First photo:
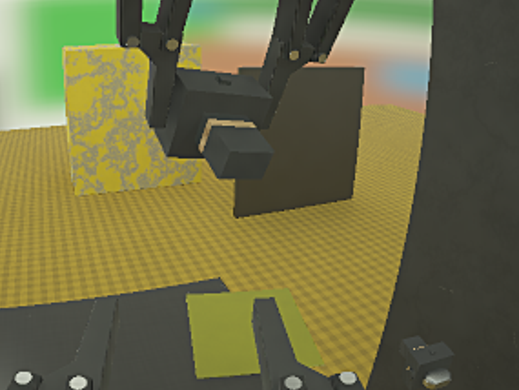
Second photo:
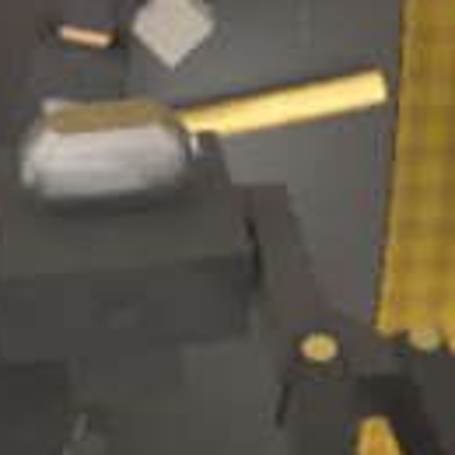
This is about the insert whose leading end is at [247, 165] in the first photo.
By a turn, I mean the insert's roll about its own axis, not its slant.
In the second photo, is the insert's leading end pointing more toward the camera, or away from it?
away
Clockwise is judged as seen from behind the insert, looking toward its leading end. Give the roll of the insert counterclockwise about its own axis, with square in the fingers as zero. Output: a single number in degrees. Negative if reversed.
+5
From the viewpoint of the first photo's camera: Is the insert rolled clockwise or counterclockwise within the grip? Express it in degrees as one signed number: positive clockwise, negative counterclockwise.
+5
